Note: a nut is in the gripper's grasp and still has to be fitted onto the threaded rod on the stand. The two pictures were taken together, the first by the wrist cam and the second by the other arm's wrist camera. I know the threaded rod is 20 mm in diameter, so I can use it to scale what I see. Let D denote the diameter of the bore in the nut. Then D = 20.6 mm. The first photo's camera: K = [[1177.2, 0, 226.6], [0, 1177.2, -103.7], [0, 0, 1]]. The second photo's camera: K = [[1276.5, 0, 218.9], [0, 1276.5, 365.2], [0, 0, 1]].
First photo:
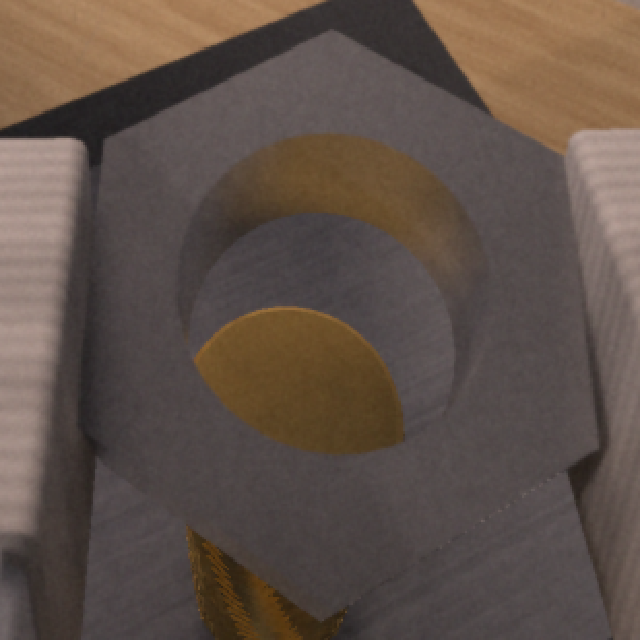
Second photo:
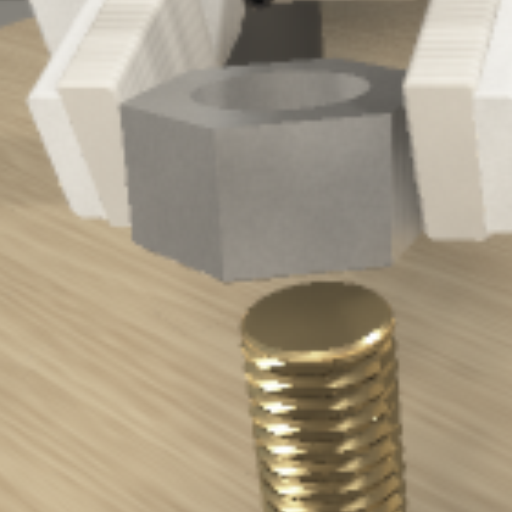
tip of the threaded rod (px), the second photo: [315, 315]
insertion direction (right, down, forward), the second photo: [0.13, 0.85, 0.51]
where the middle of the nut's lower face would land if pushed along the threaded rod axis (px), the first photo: [312, 395]
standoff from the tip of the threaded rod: 12.3 mm
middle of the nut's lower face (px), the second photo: [286, 231]
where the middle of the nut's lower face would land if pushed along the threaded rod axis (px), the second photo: [296, 320]
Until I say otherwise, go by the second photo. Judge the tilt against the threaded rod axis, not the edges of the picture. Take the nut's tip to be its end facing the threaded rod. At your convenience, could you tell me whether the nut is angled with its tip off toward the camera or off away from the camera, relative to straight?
Toward
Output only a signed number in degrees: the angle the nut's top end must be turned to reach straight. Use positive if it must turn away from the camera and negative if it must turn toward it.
-7
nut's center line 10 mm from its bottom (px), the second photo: [282, 149]
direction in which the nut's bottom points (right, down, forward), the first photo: [0.02, 0.55, 0.84]
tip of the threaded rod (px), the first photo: [290, 415]
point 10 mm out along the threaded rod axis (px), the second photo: [308, 243]
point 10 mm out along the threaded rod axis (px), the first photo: [294, 374]
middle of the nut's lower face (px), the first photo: [321, 342]
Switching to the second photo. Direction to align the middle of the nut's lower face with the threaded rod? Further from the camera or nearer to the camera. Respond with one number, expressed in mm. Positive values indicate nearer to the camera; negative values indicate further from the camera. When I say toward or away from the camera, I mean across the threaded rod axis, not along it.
-0.8
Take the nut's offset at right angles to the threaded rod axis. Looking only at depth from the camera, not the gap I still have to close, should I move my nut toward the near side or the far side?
Toward the far side.
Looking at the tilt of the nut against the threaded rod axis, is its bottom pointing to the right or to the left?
left
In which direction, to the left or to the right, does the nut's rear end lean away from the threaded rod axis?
right
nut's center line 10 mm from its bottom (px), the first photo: [327, 309]
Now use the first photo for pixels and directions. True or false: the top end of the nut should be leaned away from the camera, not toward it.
True
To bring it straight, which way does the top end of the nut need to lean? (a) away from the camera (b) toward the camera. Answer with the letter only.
a
